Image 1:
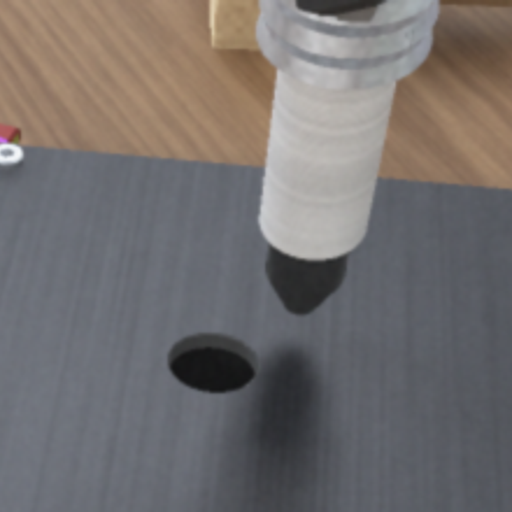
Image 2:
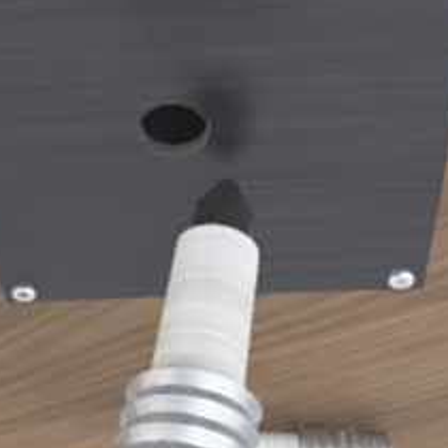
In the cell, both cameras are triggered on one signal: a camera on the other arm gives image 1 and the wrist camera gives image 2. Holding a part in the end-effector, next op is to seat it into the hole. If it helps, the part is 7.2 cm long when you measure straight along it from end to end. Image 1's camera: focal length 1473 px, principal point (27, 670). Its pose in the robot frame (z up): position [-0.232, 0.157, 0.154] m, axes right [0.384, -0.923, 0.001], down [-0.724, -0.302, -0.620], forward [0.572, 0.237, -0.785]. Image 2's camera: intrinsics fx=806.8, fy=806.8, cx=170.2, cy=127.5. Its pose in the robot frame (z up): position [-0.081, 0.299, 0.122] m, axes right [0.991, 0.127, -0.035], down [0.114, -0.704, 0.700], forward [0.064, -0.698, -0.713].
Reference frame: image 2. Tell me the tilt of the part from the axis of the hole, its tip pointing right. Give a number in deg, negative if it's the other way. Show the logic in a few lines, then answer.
Tip at (227, 187)
30 mm back along its center line: (205, 326)
If it were straight, that would be at (230, 329)
The difference has a component of 25.2 px left
At about 6.27 px/mm, that's 25.2 / 6.27 = 4.0 mm
Its back end leans asin(4.0 / 30) = 8° that way, so its tip points right
So: 8

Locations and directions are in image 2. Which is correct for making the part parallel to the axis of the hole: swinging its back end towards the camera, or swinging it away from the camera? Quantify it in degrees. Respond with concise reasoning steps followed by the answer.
If it were straight, the part would be seen about 49° from end-on
It's seen about 48° from end-on
Its back end leans 49 - 48 = 1° towards the camera, so its tip points away from the camera
So: 1° away

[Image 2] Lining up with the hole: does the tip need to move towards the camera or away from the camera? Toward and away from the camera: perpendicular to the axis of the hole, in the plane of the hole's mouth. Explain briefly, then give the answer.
Image 2: tip at (227, 187), hole at (173, 130)
Image 1: tip at (300, 303), hole at (213, 362)
Let g be the gap along the axis, d the offset away from image 2's camera, and s the offset to the right in image 2
s ≈ 10.1 mm
In image 2 it looks 10.2 mm out along the axis: 0.7 g + 0.71 d - 0.03 s = 10.2
In image 1 it looks 11.1 mm across the axis (right is positive): 1.0 d + 0.09 s = 11.1
Solving: g = 4.7 mm, d = 10.2 mm
So: Towards

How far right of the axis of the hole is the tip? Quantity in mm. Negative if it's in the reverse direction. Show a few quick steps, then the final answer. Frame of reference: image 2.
Tip at (227, 187), hole at (173, 130)
Gap along the axis ≈ 4.6 mm
Pushed straight in, it lands at (227, 169)
Its miss has a component of 54.4 px right
Scale that way ≈ 5.38 px/mm
Offset = 54.4 / 5.38 = 10.1 mm
So: 10.1
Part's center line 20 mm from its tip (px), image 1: (317, 191)
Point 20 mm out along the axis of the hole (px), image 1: (228, 242)
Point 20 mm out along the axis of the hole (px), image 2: (169, 216)
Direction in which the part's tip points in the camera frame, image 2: [0.17, -0.69, 0.71]
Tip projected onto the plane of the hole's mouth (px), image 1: (295, 329)
